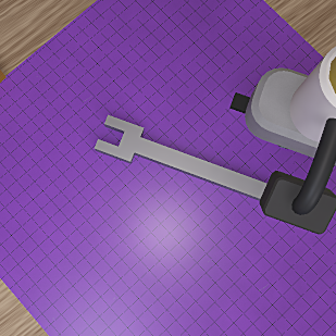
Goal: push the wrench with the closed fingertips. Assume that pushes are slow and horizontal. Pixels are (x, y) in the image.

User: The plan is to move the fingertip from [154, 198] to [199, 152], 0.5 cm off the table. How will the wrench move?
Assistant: It slides along with almost no turn.
